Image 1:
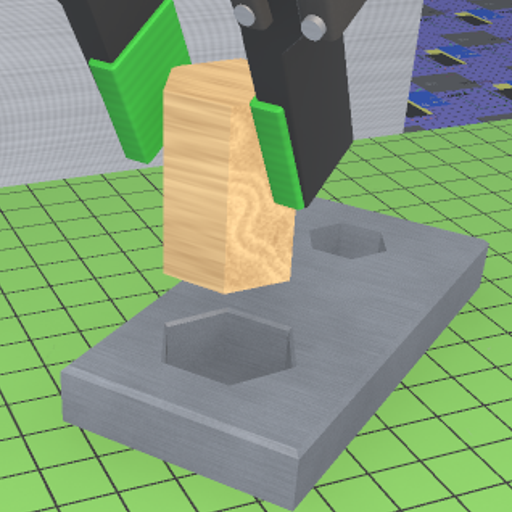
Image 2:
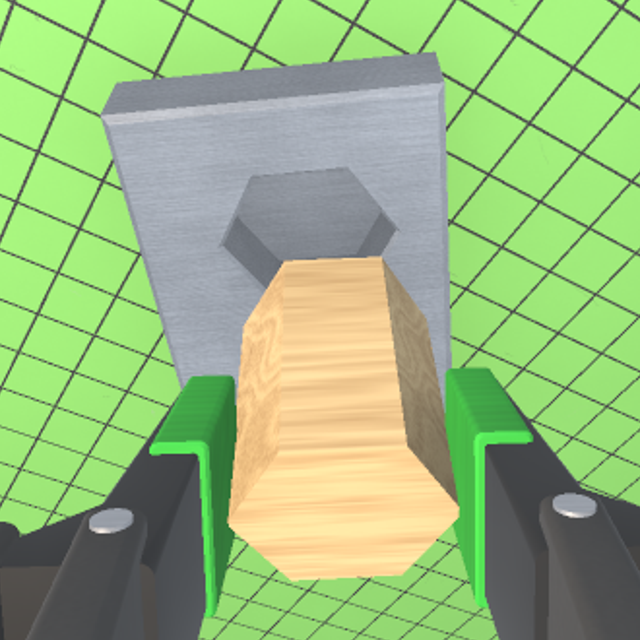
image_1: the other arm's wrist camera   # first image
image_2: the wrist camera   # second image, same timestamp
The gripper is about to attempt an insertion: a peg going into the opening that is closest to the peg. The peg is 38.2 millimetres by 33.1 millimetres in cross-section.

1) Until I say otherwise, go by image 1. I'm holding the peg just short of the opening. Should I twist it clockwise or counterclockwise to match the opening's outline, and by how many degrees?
Counterclockwise, 4 degrees.
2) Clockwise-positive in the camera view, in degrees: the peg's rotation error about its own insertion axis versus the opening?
4°
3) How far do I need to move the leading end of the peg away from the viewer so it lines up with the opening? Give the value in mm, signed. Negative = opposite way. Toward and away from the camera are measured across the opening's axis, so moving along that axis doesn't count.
-8.2
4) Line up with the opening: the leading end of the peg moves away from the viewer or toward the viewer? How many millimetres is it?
8.2 mm toward
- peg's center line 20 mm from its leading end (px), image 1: [231, 189]
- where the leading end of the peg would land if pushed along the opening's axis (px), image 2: [333, 262]
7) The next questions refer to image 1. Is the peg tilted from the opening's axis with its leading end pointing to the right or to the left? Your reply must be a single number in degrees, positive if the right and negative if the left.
1
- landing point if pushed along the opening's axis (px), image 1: [224, 328]
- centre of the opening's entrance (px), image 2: [309, 240]
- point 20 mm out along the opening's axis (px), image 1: [232, 278]
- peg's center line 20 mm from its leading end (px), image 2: [338, 392]
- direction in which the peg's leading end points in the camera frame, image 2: [-0.05, -0.57, 0.82]
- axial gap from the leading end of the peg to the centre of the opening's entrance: 21.0 mm
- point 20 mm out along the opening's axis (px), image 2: [308, 296]
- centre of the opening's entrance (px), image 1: [228, 344]
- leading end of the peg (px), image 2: [335, 322]
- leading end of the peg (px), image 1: [228, 260]
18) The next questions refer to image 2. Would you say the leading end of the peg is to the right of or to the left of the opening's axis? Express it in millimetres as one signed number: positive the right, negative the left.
5.6
